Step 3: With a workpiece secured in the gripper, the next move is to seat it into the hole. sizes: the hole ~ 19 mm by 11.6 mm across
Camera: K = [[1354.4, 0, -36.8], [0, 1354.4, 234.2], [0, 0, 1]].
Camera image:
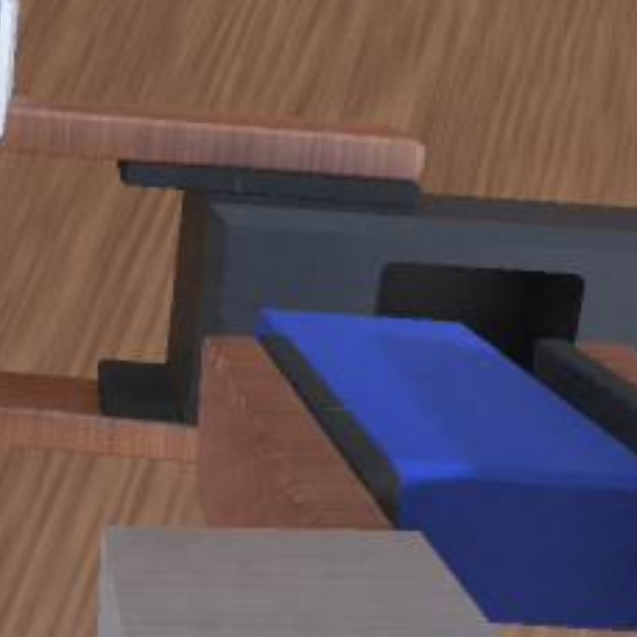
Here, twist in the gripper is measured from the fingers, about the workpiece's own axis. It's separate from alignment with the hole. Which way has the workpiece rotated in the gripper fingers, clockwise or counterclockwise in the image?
Clockwise

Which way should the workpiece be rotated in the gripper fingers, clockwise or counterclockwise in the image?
Counterclockwise

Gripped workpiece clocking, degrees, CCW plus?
-4°

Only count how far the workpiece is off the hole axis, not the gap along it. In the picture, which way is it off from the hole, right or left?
left

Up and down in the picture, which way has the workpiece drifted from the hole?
Down

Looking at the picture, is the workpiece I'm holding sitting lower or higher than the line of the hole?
lower

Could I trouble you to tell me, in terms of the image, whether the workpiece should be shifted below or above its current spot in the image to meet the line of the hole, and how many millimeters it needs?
Above, 0.6 mm
